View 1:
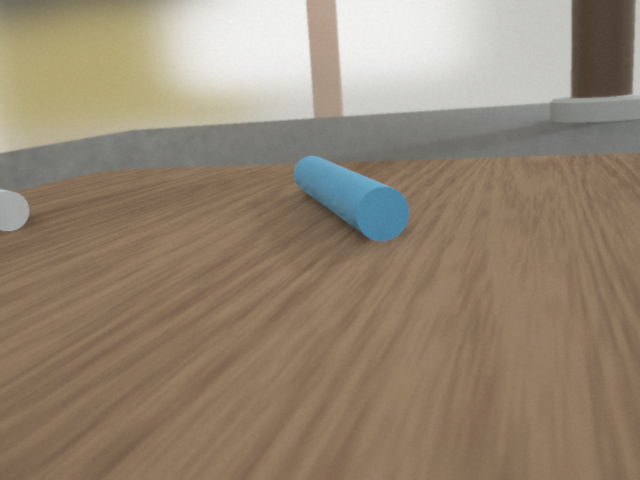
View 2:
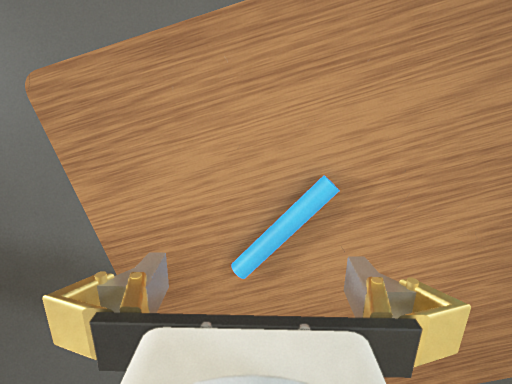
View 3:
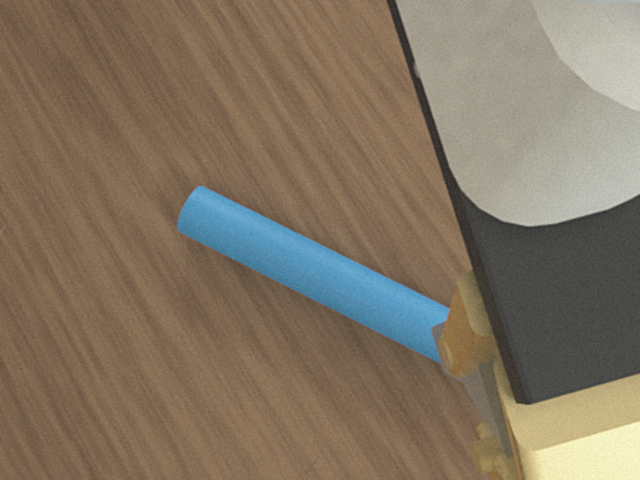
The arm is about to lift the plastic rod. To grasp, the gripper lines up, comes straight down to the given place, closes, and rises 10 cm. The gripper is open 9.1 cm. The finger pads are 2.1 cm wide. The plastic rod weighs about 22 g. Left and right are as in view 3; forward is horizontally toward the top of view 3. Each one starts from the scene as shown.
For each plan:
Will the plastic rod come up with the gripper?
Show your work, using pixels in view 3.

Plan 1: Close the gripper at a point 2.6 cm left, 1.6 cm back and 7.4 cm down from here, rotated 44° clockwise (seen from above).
Open fingertips: [215, 376] and [365, 117]
Their height above the table: 2.6 cm
Way in: clear.
Between the pads: nothing. They close 0.9 cm short of it.
Answer: No

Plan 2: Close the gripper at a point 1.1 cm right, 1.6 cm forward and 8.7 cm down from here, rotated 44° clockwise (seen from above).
Open fingertips: [344, 277] and [469, 46]
Their height above the table: 1.2 cm
Way in: a finger hits the plastic rod at [312, 265].
Answer: No

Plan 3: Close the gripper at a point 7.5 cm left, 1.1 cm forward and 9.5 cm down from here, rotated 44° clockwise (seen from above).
Open fingertips: [81, 293] and [222, 69]
Their height above the table: 0.4 cm
Way in: clear.
Between the pads: nothing. They close 0.7 cm to the side of it.
Answer: No

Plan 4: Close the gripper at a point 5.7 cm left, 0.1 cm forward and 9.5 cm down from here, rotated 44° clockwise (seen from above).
Open fingertips: [132, 324] and [272, 95]
Their height above the table: 0.5 cm
Way in: clear.
The fingers overlap it by 1.2 cm from their tips.
Width at the pads: 1.6 cm
Once gripped, the pads press on it head-on.
Weight: about 22 g
Center of mass: [336, 281], 4.9 cm horizontally from the middle of where it's gripped
The pads can hold that.
Answer: Yes

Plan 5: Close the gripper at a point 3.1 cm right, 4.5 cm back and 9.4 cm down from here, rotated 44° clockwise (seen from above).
Open fingertips: [407, 474] and [533, 224]
Their height above the table: 0.6 cm
Way in: clear.
The fingers overlap it by 1.1 cm from their tips.
Width at the pads: 1.7 cm
Once gripped, the pads press on it head-on.
Weight: about 22 g
Center of mass: [336, 281], 4.8 cm horizontally from the middle of where it's gripped
The pads can hold that.
Answer: Yes

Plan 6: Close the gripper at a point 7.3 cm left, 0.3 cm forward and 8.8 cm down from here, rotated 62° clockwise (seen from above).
Open fingertips: [43, 289] and [255, 104]
Their height above the table: 1.2 cm
Way in: clear.
The fingers overlap it by 0.4 cm from their tips.
They only catch its edge, so the first finger pushes it aside.
Answer: No
